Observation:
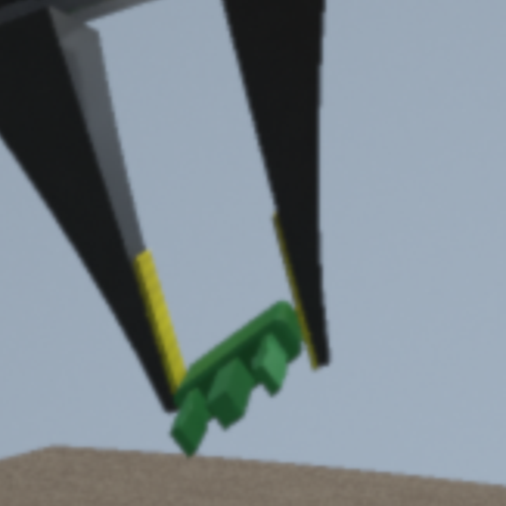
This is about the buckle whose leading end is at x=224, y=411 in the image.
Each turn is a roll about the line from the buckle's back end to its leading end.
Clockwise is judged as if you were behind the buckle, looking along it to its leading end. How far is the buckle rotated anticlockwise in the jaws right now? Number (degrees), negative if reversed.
-20

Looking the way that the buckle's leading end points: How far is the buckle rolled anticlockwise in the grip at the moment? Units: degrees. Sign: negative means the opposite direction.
-20

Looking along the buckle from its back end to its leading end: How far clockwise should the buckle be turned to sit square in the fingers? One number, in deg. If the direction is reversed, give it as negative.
-20

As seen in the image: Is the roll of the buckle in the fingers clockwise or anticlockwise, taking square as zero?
anticlockwise
